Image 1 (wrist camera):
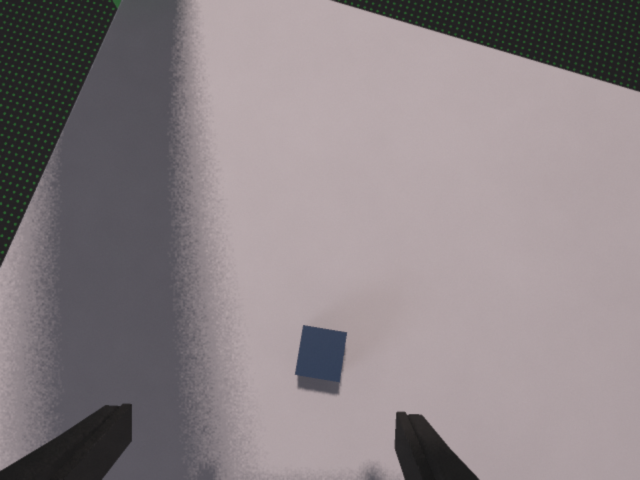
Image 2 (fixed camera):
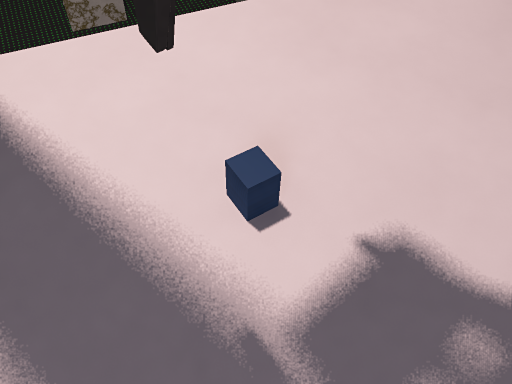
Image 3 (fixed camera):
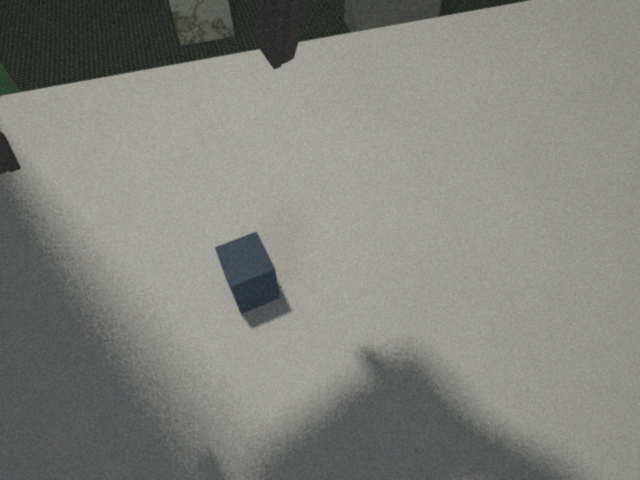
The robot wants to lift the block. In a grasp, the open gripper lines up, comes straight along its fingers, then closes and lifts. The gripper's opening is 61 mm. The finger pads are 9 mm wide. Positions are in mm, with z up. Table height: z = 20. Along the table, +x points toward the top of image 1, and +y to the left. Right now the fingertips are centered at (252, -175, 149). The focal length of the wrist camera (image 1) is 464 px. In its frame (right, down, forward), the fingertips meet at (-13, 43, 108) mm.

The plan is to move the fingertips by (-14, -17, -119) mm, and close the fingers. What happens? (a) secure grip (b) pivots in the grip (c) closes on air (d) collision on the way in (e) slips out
c

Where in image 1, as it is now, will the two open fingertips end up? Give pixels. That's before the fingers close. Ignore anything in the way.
(259, 403) and (386, 407)
